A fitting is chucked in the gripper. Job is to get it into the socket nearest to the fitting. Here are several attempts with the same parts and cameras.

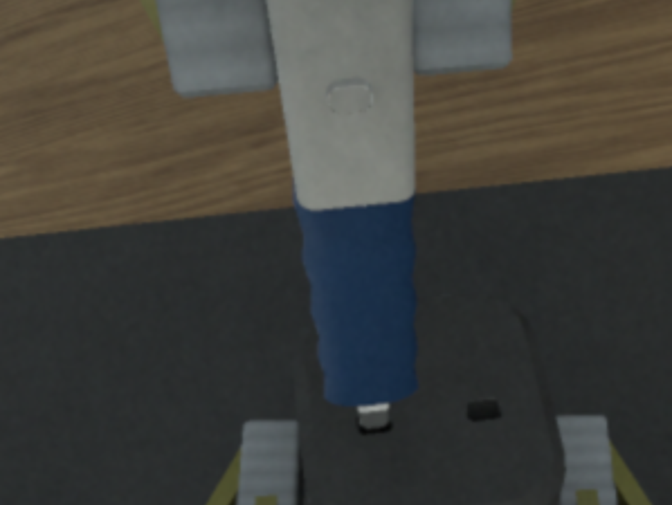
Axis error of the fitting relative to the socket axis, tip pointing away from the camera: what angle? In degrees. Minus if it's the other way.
0

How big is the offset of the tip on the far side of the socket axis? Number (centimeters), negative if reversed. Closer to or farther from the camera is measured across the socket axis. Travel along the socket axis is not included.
0.0

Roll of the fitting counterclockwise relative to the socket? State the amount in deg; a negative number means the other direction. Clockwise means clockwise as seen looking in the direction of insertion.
0

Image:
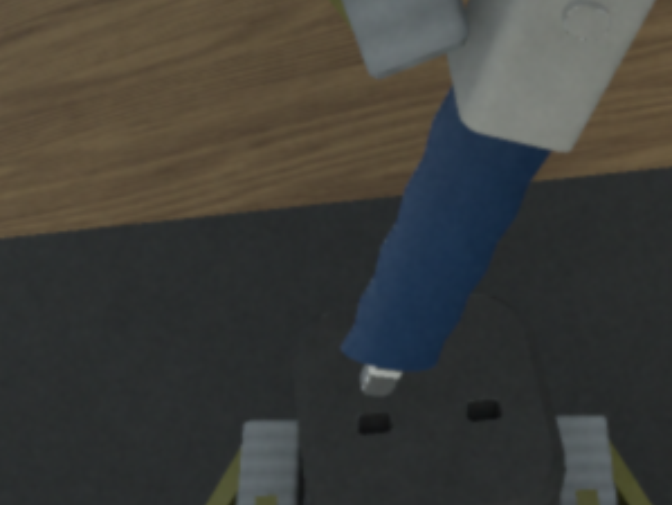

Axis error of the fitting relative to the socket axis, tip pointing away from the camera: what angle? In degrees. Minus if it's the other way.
-1

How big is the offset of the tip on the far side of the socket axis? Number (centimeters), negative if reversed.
-0.2

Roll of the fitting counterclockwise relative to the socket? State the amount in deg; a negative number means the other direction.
-1

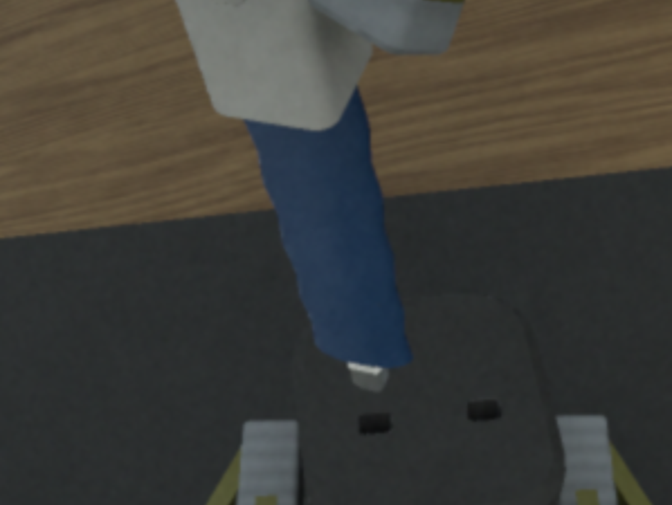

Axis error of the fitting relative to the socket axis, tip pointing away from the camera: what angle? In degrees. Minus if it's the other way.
0

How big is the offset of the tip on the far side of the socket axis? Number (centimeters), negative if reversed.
-0.3

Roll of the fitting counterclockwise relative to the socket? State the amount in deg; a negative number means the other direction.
-27

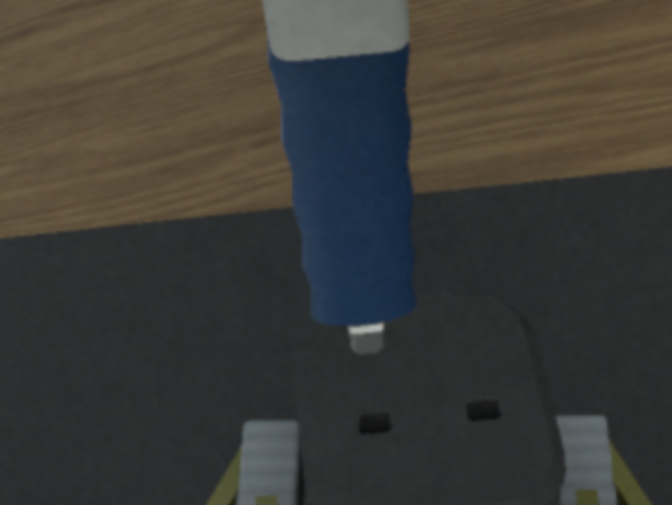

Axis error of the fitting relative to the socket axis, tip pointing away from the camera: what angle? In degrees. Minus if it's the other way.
0

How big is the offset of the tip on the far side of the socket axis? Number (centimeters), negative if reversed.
0.0

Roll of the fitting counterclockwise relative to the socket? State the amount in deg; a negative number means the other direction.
0

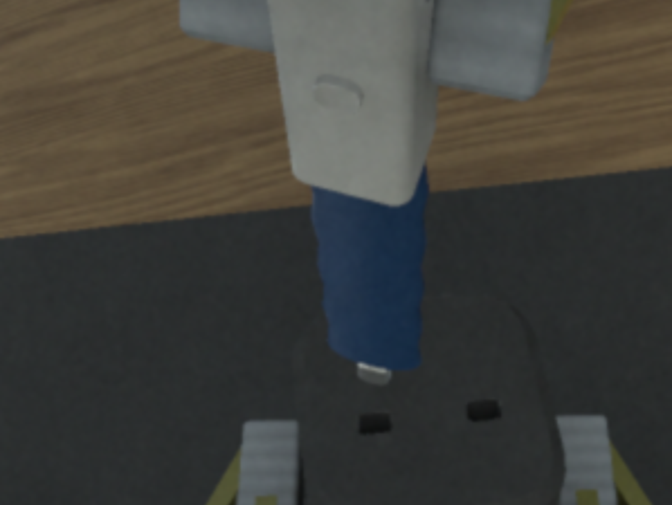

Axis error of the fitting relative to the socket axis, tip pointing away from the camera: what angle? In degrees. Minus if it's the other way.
+9

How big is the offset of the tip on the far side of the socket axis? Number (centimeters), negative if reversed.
+0.3

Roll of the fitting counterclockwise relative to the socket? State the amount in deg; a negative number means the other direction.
-24

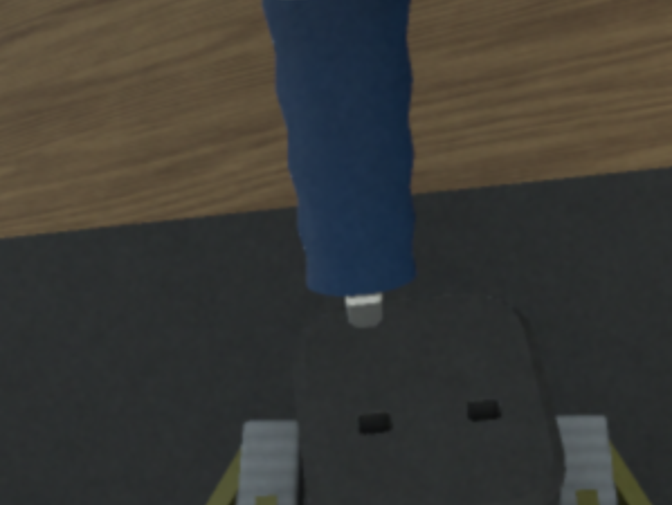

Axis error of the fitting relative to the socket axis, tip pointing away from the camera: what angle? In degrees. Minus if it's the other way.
0

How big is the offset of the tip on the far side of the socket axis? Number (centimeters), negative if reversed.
0.0

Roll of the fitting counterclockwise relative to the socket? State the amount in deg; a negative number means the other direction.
0

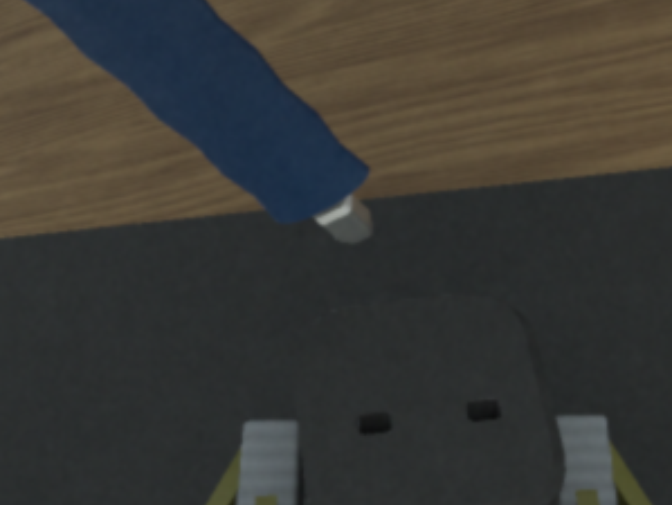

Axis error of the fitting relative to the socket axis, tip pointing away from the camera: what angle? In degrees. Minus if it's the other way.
+3

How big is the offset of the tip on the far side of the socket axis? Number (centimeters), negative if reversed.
+0.1

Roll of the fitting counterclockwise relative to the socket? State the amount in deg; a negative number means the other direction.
-10

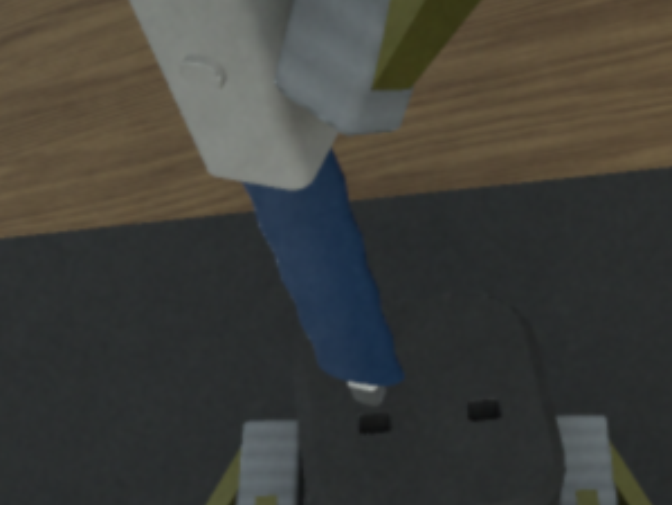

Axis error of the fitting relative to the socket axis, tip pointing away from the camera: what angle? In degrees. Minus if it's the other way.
+1

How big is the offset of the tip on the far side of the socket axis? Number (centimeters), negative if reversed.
+0.2

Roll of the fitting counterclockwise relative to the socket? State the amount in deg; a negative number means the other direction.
-29
